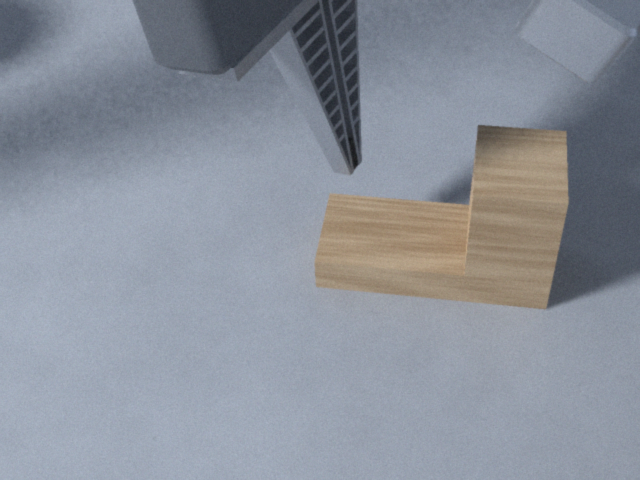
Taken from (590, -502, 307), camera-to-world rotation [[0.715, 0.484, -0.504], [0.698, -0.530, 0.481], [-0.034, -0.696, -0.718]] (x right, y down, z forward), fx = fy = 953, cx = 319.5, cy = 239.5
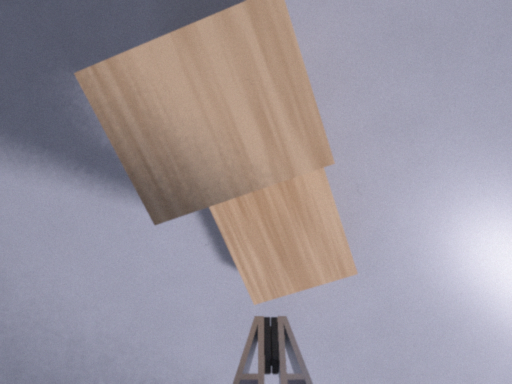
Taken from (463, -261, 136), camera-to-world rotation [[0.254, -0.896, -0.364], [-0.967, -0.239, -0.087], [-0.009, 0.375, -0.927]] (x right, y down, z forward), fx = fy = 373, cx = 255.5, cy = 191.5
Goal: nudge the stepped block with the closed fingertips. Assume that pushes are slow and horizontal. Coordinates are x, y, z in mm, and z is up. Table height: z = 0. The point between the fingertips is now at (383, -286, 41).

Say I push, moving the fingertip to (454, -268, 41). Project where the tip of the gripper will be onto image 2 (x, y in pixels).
(277, 85)

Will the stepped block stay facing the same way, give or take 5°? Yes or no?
No
